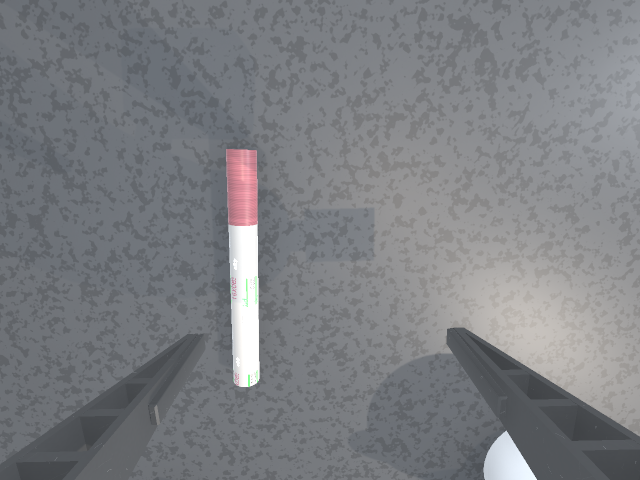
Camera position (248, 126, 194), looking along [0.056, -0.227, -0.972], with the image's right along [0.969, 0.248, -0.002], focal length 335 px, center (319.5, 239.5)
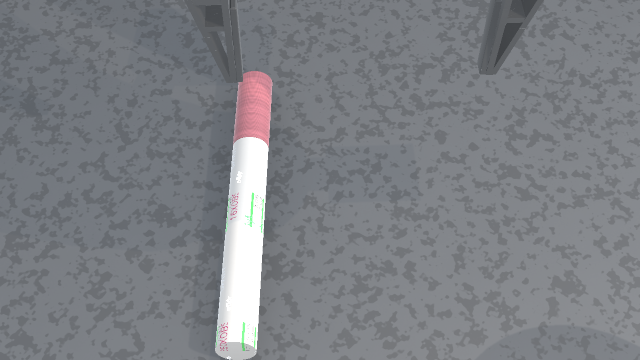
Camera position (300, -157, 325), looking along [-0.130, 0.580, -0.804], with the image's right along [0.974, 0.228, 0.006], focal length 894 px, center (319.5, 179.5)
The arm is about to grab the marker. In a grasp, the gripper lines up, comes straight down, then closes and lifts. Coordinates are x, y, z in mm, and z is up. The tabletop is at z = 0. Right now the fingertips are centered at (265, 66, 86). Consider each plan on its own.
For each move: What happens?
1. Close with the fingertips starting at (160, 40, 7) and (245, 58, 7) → It's held firmly, and lifts cleanly.
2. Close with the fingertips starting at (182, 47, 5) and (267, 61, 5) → It's held firmly, and lifts cleanly.
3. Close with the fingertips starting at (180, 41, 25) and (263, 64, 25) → The fingers miss it, and close on air.
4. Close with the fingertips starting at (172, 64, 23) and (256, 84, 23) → The fingers miss it, and close on air.
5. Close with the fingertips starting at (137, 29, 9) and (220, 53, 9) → A finger hits the marker on the way in.
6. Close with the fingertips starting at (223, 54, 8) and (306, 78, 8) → A finger hits the marker on the way in.
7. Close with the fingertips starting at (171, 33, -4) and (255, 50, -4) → A finger hits the table on the way in.
